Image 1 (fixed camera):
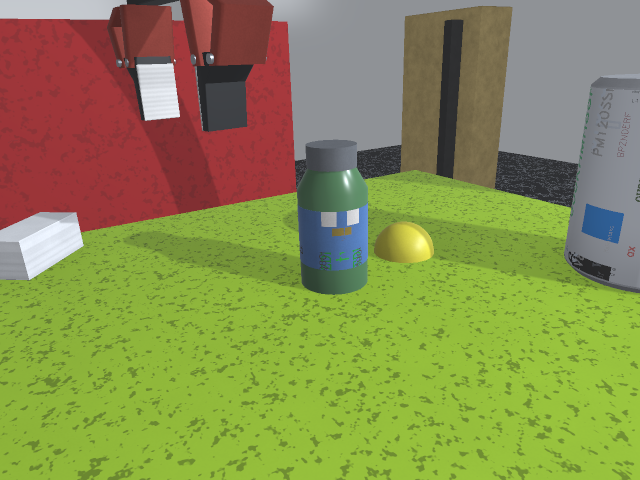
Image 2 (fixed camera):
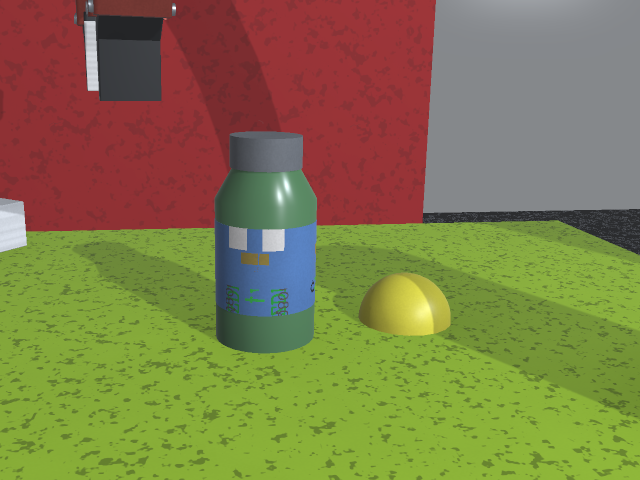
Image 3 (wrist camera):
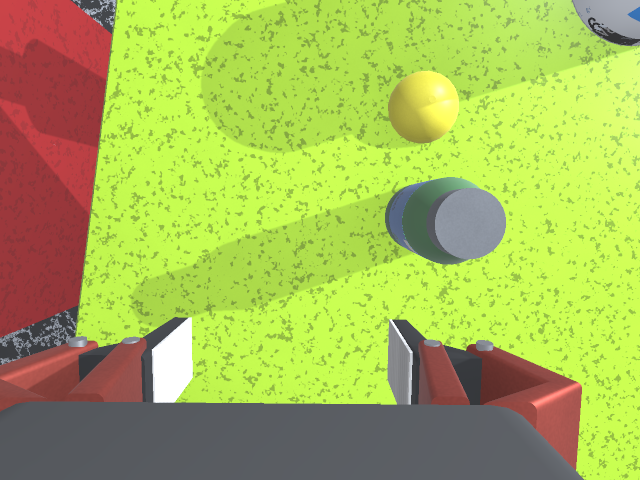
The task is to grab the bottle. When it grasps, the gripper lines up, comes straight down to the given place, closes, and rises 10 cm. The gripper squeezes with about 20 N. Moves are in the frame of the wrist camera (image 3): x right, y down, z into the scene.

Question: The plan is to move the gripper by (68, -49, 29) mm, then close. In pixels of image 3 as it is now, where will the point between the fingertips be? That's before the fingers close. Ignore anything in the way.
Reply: (446, 220)

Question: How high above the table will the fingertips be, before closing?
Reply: 59 mm

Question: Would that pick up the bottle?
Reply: Yes

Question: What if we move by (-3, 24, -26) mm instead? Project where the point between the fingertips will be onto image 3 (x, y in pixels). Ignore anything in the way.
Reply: (275, 450)

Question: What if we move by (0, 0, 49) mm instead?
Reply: (297, 321)

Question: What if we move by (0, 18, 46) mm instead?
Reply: (297, 360)

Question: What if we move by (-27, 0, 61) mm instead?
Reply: (248, 316)

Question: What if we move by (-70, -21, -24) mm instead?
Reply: (59, 301)

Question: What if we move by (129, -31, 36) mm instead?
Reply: (572, 259)

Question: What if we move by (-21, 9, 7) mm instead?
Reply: (236, 367)
